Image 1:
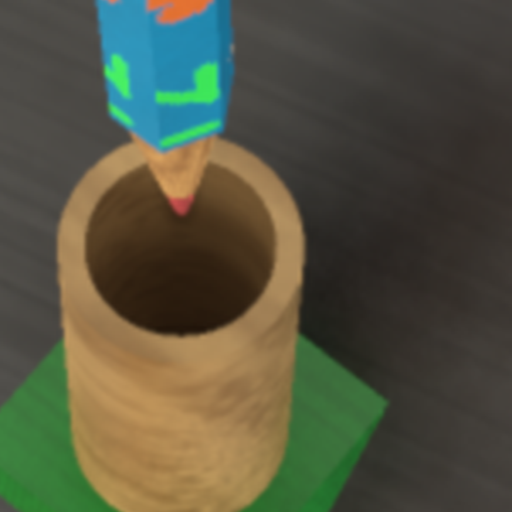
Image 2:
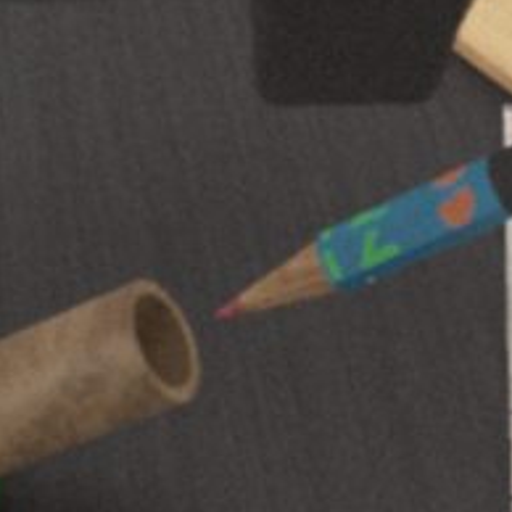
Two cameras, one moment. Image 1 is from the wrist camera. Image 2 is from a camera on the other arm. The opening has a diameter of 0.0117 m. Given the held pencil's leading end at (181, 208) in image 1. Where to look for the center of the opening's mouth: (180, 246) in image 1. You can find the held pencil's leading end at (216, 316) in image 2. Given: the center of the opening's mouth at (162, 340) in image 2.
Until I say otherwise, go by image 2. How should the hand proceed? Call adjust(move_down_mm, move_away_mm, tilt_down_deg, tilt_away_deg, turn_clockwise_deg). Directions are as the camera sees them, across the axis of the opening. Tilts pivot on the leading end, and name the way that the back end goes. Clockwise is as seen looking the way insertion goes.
adjust(0.2, 1.0, 2, -1, 0)
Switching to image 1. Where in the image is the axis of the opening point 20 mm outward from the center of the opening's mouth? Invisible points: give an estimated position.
(181, 107)
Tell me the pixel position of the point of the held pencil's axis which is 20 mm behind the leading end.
(169, 55)
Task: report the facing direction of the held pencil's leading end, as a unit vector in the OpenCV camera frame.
[0.01, 0.46, 0.89]
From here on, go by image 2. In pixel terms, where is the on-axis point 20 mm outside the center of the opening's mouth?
(310, 279)
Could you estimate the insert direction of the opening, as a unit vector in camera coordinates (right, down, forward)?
[-0.83, 0.32, 0.46]
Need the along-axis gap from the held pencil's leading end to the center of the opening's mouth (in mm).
8.1 mm
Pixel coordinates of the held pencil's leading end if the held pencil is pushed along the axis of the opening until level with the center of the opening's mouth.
(158, 340)
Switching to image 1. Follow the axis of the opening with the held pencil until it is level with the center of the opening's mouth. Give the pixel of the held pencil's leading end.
(181, 261)
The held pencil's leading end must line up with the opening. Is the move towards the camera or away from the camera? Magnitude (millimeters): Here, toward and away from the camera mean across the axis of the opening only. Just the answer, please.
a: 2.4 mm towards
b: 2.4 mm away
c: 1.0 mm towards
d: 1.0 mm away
d
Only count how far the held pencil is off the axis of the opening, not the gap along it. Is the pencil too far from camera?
No
